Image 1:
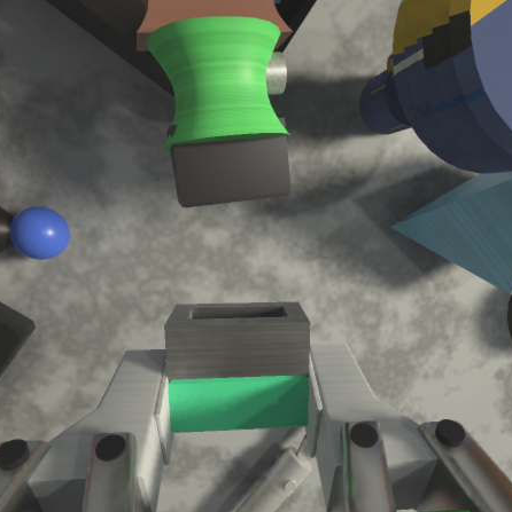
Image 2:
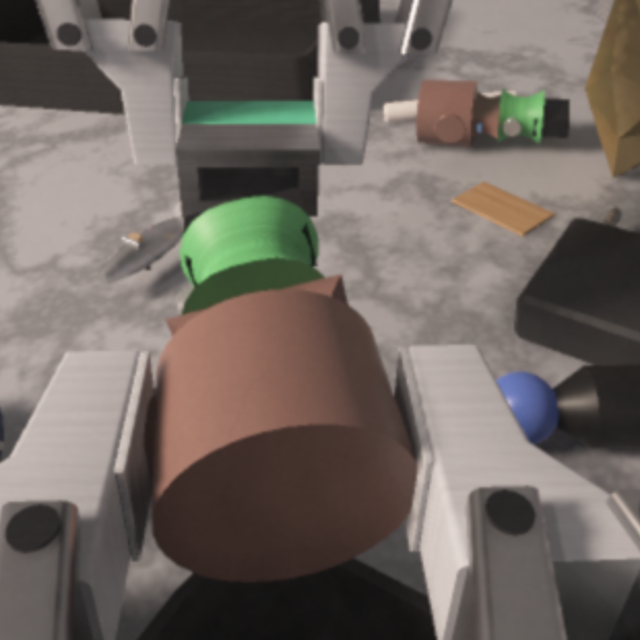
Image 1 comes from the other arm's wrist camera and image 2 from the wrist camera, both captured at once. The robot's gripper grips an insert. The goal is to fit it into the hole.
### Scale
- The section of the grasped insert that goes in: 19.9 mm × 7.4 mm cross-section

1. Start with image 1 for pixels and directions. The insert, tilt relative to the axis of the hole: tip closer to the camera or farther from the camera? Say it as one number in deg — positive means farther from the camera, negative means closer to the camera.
1
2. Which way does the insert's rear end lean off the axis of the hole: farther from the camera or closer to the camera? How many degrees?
1 degree closer
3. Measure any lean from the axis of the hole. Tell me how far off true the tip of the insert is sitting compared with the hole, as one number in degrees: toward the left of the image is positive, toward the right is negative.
-6°
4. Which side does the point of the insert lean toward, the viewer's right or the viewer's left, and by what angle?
The viewer's right, 6°
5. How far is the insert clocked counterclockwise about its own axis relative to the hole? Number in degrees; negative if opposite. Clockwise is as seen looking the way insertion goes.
13
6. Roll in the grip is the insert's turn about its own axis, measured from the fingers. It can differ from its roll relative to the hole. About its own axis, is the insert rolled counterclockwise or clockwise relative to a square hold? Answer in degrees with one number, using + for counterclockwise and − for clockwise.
13
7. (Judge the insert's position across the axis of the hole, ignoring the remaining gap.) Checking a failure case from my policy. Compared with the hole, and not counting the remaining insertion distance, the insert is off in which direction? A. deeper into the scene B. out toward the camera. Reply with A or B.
B
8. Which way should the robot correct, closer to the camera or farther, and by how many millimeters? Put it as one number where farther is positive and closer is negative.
+7 mm
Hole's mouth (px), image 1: (238, 312)
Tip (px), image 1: (234, 201)
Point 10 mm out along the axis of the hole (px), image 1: (237, 267)
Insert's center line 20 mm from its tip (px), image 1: (219, 84)
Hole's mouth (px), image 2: (249, 184)
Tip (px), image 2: (245, 218)
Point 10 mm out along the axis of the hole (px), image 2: (247, 211)
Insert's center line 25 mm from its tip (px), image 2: (259, 309)
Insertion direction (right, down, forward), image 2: [-0.06, -0.57, 0.82]
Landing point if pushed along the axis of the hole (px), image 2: (249, 153)
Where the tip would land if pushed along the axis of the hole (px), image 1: (237, 322)
